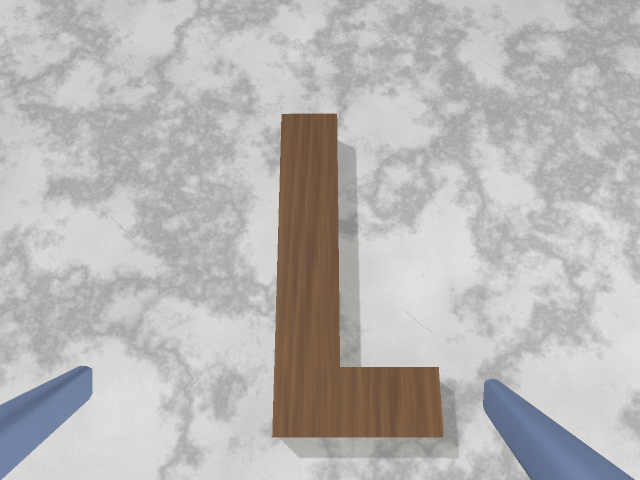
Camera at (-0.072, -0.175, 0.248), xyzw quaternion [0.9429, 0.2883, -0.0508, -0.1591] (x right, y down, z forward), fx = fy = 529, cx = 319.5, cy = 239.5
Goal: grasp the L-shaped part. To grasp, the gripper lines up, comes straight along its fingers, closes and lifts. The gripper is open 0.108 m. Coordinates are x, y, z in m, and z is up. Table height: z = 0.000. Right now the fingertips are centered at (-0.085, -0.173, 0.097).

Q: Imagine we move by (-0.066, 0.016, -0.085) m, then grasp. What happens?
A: A finger hits the L-shaped part on the way in.

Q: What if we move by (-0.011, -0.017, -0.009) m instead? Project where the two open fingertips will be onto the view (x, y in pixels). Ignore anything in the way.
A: (36, 410) and (411, 423)

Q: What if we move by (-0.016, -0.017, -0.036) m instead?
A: (65, 406) and (386, 416)
